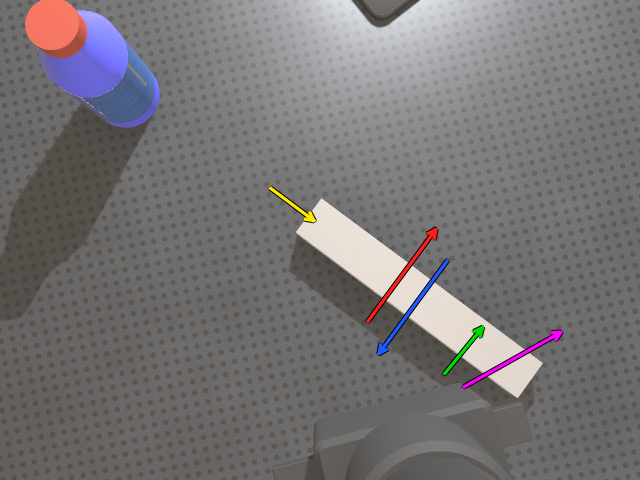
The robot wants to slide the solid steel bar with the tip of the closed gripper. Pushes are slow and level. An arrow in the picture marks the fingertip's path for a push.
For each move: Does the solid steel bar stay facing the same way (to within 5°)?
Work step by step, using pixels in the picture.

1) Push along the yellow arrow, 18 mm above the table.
Center of mass: (415, 296)
Path: (270, 188) to (313, 220)
The line of the push goes through the center of mass.
That leaves almost no lever to turn it.
Answer: Yes.
